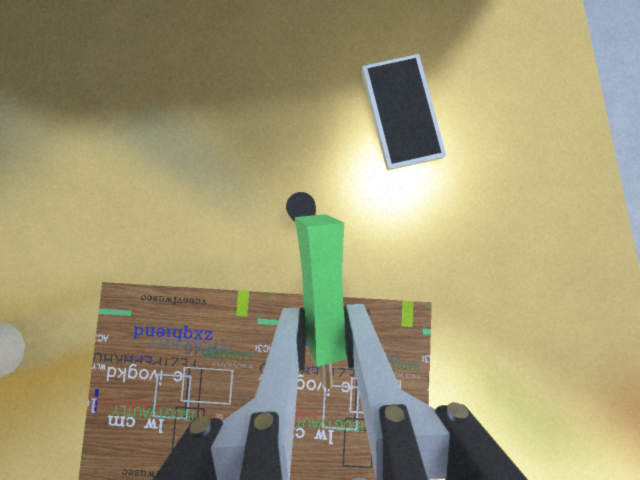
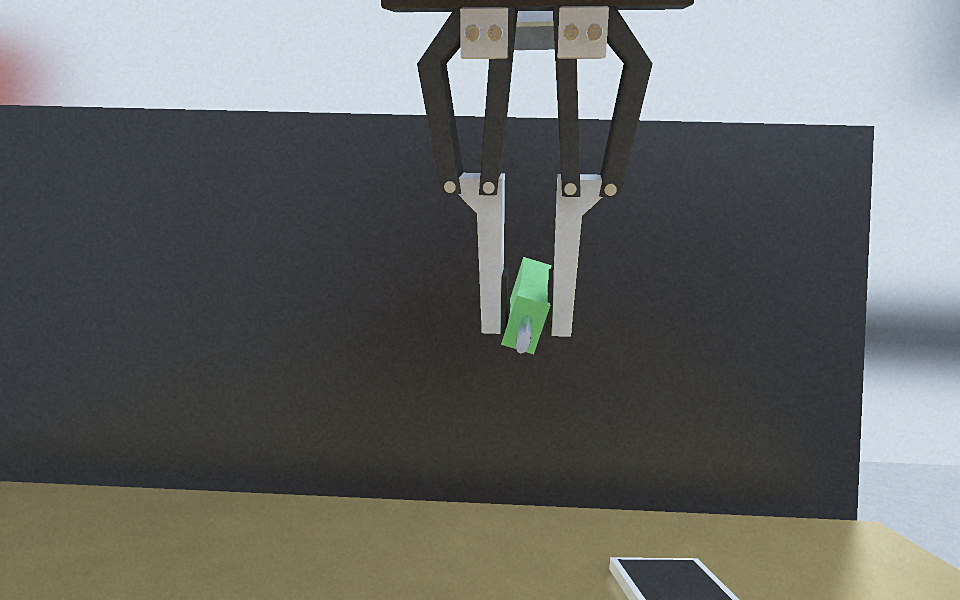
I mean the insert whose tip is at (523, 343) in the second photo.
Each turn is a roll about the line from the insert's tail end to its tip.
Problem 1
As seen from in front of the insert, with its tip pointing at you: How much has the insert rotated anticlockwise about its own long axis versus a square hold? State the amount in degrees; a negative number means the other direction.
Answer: -16
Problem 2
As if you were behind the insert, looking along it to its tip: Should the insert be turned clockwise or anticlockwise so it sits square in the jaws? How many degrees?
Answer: Clockwise, 16°
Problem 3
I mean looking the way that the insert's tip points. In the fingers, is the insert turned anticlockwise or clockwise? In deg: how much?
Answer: Anticlockwise, 16°
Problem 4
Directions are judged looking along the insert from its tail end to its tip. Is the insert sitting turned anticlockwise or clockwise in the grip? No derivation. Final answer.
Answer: Anticlockwise
